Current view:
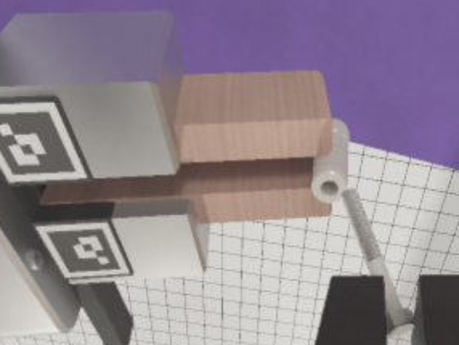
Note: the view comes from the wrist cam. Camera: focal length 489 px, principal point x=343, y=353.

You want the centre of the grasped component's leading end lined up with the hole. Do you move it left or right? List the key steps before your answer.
Tip at x=348, y=193, hole at x=329, y=188
Gap along the axis ≈ 23.7 mm
Pushed straight in, it lands at x=349, y=121
Its miss has a component of 17.4 px right
Scale that way ≈ 4.81 px/mm
Offset = 17.4 / 4.81 = 3.6 mm
=> Left

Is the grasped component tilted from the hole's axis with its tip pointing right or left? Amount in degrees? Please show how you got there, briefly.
Tip at x=348, y=193
20 mm back along its center line: x=388, y=298
If it were straight, that would be at x=346, y=276
The difference has a component of 46.1 px right
At about 6.75 px/mm, that's 46.1 / 6.75 = 6.8 mm
Its back end leans asin(6.8 / 20) = 20° that way, so its tip points left
=> 20° left

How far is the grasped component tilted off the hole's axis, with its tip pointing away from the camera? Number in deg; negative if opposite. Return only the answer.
-20

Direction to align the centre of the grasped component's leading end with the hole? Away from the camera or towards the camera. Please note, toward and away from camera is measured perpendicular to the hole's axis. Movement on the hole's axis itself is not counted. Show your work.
Tip at x=348, y=193, hole at x=329, y=188
Gap along the axis ≈ 23.7 mm
Pushed straight in, it lands at x=349, y=121
Its miss has a component of 67.7 px towards the camera
Scale that way ≈ 4.46 px/mm
Offset = 67.7 / 4.46 = 15.2 mm
=> Away
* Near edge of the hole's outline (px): x=329, y=180
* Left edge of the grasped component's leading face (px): x=339, y=195
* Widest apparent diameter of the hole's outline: 18 px
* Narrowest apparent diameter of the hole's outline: 15 px
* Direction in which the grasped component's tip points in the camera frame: [-0.31, -0.91, 0.28]
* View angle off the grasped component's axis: 57°
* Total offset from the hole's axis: 15.6 mm
